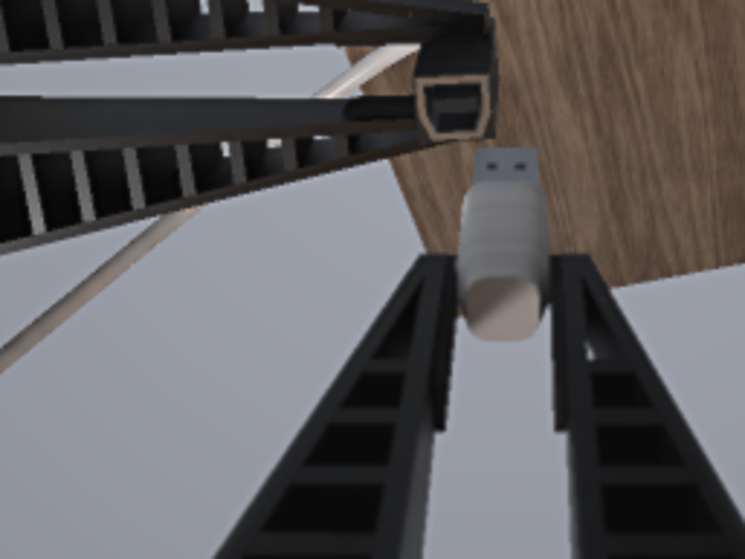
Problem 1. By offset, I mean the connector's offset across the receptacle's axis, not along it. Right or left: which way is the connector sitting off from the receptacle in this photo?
right
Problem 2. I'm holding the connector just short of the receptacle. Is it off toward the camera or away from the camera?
It's off away from the camera.
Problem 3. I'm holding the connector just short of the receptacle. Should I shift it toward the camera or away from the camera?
I should shift it toward the camera.
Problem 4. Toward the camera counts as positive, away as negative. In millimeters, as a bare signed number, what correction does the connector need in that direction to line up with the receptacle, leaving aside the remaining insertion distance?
0.9
